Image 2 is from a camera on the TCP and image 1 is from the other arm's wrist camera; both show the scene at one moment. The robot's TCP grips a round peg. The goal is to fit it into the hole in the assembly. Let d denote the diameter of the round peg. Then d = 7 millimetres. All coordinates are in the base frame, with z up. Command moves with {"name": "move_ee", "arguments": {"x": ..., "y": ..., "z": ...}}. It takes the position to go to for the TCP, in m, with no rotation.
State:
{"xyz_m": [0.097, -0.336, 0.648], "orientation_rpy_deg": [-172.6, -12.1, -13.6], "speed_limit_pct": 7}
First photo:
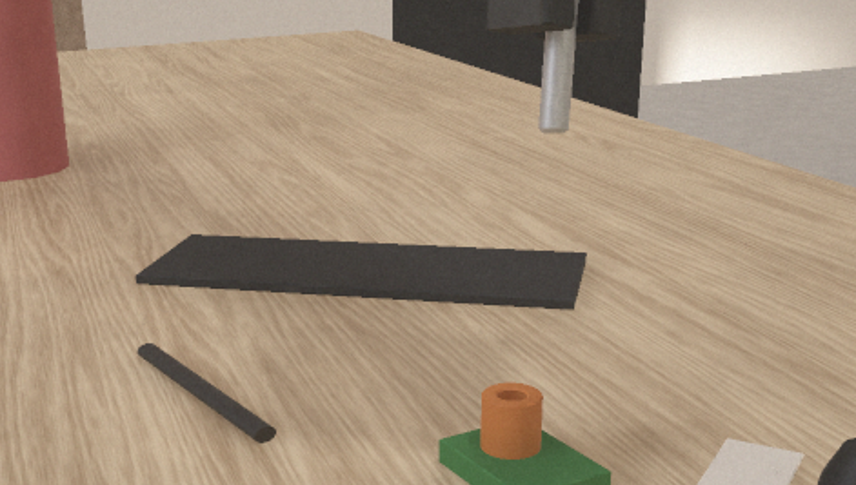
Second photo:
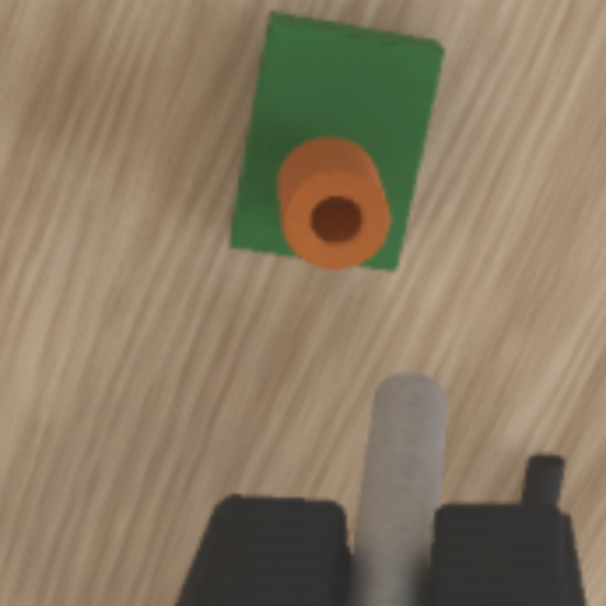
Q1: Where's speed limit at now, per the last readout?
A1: 7%
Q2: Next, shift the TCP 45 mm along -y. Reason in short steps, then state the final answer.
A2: Now at [0.097, -0.336, 0.648]
Move by [0.000, -0.045, 0.000]
x: 0.097 + 0.000 = 0.097
y: -0.336 - 0.045 = -0.381
z: 0.648 + 0.000 = 0.648
Final answer: {"name": "move_ee", "arguments": {"x": 0.097, "y": -0.381, "z": 0.648}}
